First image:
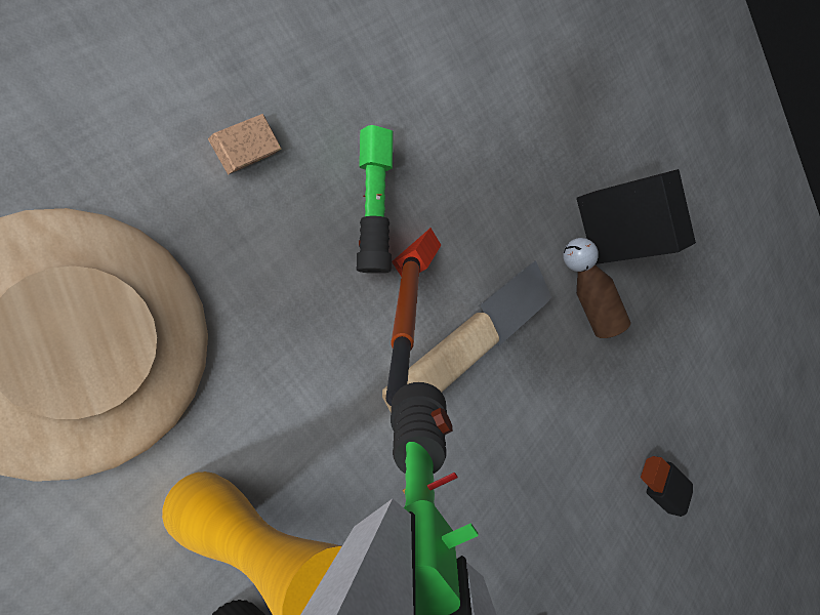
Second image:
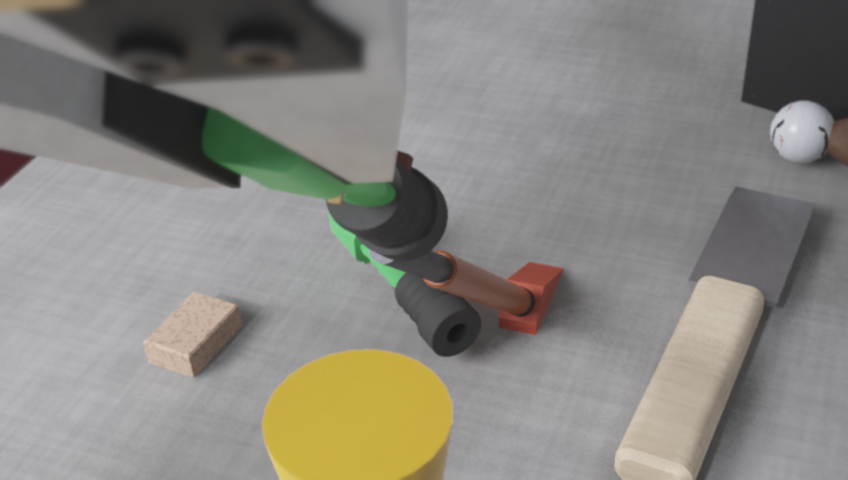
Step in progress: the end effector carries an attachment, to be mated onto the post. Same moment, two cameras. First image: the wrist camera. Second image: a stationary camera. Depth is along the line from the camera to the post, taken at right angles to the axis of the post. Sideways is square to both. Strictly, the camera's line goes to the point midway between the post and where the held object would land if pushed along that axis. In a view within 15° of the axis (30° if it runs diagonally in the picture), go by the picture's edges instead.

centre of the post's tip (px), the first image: (395, 398)
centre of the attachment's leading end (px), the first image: (418, 405)
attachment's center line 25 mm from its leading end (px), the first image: (419, 457)
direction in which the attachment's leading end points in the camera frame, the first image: [0.00, -0.39, 0.92]
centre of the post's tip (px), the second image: (384, 247)
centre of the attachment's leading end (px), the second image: (404, 216)
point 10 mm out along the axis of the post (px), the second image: (366, 240)
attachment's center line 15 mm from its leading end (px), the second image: (381, 201)
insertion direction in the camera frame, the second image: [0.28, 0.13, 0.95]
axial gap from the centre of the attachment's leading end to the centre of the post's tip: 3 mm
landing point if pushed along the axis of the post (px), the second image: (409, 219)
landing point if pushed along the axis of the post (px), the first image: (419, 399)

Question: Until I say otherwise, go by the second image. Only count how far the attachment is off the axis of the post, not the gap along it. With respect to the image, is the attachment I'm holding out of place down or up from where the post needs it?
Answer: up

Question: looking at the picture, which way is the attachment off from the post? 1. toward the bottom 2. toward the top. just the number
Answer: 2

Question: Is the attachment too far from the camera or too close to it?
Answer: Too close to the camera, by 2 mm.

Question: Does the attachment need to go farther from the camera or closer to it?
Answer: Farther from the camera, by 2 mm.

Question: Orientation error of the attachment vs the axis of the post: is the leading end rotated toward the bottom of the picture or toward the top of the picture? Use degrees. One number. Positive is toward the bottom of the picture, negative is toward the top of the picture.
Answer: 2

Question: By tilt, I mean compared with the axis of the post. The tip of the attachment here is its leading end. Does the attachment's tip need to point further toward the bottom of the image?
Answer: No

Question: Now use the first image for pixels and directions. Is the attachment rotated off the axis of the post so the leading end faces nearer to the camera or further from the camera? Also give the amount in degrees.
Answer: 0°
